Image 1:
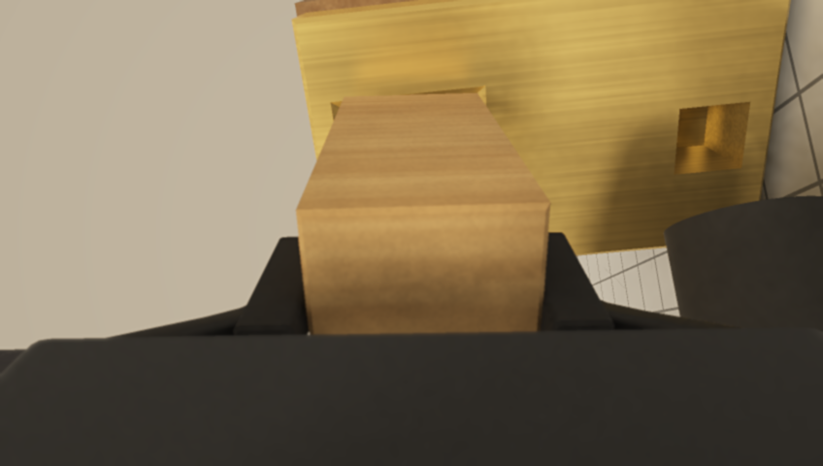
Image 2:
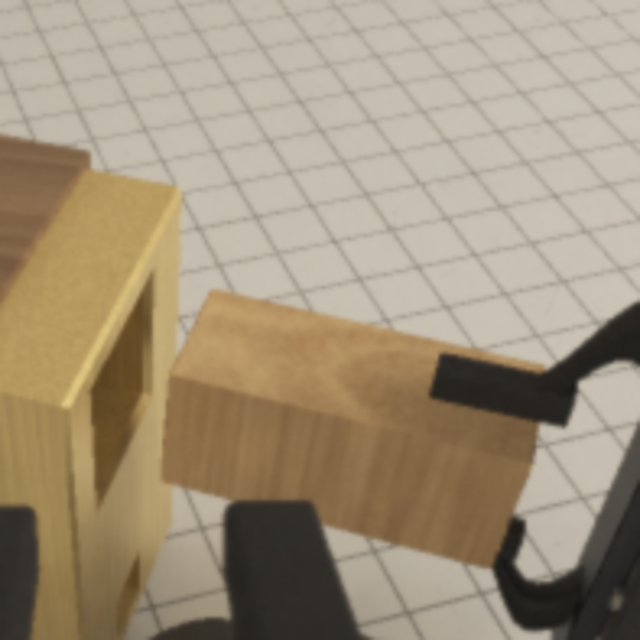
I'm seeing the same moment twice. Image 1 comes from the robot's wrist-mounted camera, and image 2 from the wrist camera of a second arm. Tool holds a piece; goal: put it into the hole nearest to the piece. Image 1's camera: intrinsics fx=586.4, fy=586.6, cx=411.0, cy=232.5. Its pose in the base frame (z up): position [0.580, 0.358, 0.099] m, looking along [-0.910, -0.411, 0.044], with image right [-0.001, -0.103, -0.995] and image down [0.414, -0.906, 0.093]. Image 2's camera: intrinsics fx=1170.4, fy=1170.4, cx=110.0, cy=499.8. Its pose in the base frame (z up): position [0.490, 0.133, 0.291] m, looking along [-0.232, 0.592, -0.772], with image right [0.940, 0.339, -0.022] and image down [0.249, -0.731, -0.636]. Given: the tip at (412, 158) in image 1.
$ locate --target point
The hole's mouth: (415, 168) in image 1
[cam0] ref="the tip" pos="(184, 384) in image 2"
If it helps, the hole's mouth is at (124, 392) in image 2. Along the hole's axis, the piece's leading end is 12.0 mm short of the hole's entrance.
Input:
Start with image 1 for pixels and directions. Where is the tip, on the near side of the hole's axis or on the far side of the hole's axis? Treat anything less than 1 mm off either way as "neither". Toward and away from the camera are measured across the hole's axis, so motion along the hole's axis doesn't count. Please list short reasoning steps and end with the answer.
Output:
Image 1: tip at (412, 158), hole at (415, 168)
Image 2: tip at (184, 384), hole at (124, 392)
Let g be the gap along the axis, d the offset away from image 1's camera, and s the offset to the right in image 1
s ≈ -0.8 mm
In image 1 it looks -2.5 mm out along the axis: 0.31 g + 0.95 d + 0.01 s = -2.5
In image 2 it looks 12.7 mm out along the axis: 0.97 g - 0.18 d + 0.16 s = 12.7
Solving: g = 12.0 mm, d = -6.5 mm
So: Near side
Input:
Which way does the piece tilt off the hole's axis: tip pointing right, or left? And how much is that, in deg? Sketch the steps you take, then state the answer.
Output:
Tip at (412, 158)
50 mm back along its center line: (419, 242)
If it were straight, that would be at (412, 244)
The difference has a component of 6.9 px right
At about 5.77 px/mm, that's 6.9 / 5.77 = 1.2 mm
Its rear end leans asin(1.2 / 50) = 1° that way, so its tip points left
So: 1° left
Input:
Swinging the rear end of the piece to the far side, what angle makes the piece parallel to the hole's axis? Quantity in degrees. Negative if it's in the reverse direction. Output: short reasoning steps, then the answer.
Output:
If it were straight, the piece would be seen about 17° from end-on
It's seen about 17° from end-on
Its rear end leans 17 - 17 = 0°
So: 0
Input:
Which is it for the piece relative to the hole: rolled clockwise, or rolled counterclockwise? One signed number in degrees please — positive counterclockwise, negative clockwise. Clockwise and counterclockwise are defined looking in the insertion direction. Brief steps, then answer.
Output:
Across its tip, its midline runs from (351, 160) to (472, 156)
Matched to the hole, that would run from (352, 164) to (472, 151)
So it's rolled about 5° clockwise
So: -5
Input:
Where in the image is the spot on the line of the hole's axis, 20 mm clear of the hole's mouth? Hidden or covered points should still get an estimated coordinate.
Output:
(415, 194)
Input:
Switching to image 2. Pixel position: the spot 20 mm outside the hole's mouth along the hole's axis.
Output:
(209, 413)
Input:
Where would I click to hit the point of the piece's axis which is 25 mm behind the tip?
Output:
(292, 411)
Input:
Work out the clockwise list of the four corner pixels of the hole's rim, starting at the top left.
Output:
(150, 279), (150, 395), (99, 503), (93, 390)
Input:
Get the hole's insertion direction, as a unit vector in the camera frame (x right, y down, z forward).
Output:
[-0.94, -0.25, 0.23]
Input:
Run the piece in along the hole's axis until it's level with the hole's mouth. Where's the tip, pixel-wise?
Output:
(134, 373)
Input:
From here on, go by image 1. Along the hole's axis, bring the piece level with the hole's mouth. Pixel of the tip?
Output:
(412, 145)
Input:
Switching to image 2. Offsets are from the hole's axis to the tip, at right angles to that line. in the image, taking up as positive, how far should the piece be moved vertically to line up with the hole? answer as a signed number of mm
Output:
-4.9 mm
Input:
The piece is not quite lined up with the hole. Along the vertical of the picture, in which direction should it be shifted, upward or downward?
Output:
Downward
